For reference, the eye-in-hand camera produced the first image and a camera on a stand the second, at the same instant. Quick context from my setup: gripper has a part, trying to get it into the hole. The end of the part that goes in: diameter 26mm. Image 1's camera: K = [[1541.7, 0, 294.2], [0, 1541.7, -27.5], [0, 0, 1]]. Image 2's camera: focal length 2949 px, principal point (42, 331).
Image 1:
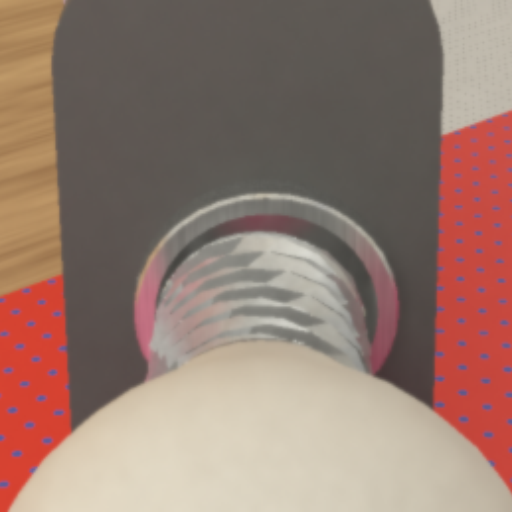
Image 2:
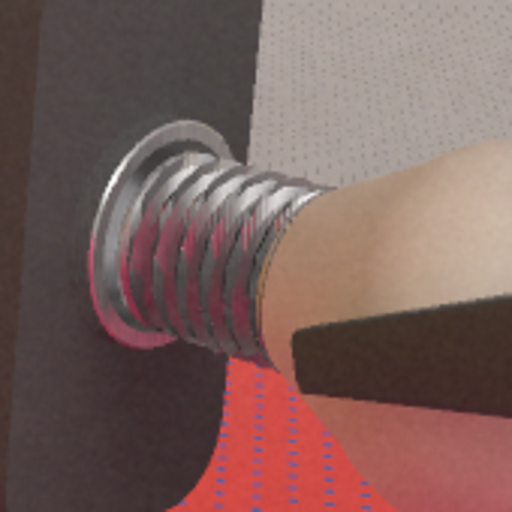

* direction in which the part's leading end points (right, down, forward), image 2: [-0.73, -0.25, 0.63]
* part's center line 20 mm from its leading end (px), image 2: (287, 274)
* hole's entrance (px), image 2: (169, 236)
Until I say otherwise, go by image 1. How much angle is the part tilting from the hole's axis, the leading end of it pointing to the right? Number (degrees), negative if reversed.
0
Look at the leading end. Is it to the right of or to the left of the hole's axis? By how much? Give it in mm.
left, 0.9 mm
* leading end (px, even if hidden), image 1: (259, 321)
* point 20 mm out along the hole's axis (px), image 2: (283, 271)
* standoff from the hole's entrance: 1.4 mm
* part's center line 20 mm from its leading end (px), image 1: (260, 416)
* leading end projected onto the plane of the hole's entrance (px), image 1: (258, 315)
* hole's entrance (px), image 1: (266, 315)
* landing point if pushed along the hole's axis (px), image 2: (165, 237)
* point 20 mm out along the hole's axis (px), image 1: (269, 408)
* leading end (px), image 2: (172, 239)
